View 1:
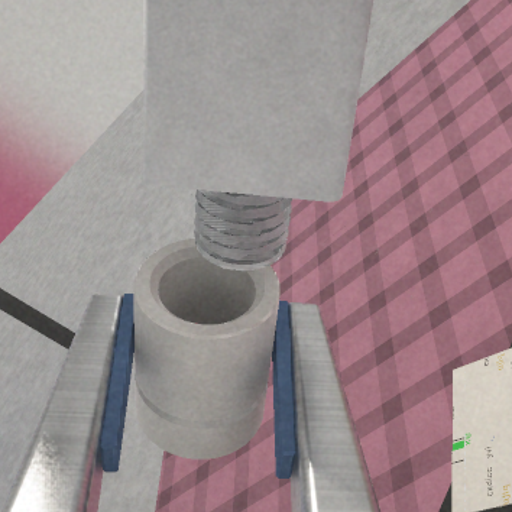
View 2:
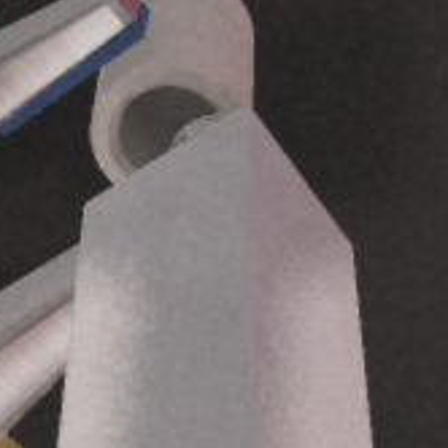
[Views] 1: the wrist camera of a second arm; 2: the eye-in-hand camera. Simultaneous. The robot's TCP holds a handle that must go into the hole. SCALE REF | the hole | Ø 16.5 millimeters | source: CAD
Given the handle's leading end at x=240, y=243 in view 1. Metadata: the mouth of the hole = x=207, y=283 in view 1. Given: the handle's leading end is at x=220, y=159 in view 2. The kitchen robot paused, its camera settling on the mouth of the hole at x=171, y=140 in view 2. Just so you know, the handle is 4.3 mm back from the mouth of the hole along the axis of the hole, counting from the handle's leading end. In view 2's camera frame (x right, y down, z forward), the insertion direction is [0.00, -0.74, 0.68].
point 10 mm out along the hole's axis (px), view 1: x=210, y=236
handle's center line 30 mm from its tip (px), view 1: x=253, y=82
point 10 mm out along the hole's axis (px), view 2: x=167, y=176
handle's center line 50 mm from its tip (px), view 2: x=219, y=364
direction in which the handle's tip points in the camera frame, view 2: [-0.03, -0.72, 0.70]
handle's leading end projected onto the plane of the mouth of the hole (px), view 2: x=221, y=144
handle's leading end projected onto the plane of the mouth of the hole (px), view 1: x=238, y=262

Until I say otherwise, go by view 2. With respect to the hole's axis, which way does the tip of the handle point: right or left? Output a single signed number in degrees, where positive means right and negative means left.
-1.5

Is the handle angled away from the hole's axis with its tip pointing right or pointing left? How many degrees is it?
left, 1.5°

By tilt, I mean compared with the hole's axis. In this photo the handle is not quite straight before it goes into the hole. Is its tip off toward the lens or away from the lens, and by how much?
Away from the lens, 1.8°
